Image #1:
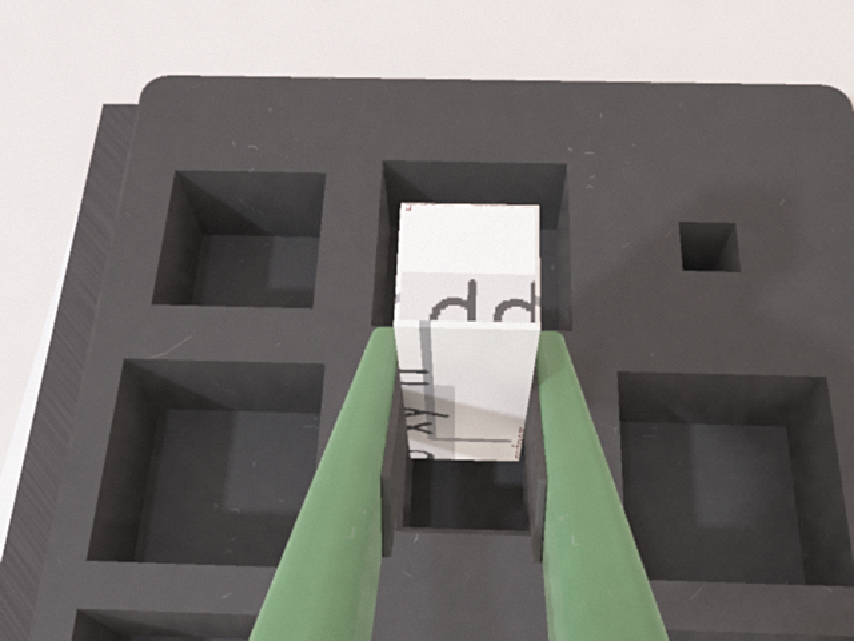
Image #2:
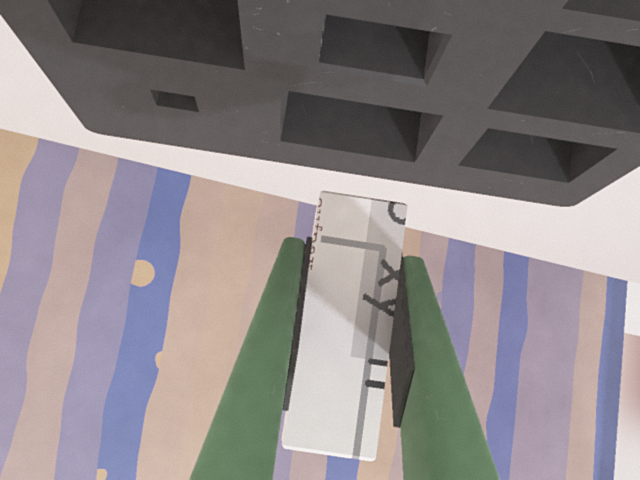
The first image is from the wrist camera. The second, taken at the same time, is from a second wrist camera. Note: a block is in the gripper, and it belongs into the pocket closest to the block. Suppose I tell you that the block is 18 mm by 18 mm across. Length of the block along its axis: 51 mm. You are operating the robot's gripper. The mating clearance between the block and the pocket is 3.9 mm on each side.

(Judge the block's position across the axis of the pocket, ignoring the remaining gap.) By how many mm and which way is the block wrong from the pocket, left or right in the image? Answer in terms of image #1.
0.7 mm left

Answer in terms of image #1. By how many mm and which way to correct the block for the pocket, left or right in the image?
0.7 mm right

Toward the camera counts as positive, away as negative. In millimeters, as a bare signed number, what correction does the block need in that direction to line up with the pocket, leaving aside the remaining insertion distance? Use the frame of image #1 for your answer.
-2.3

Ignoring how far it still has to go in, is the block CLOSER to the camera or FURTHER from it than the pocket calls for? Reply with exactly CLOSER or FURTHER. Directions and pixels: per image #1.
CLOSER

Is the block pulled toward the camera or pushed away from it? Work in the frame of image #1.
pulled
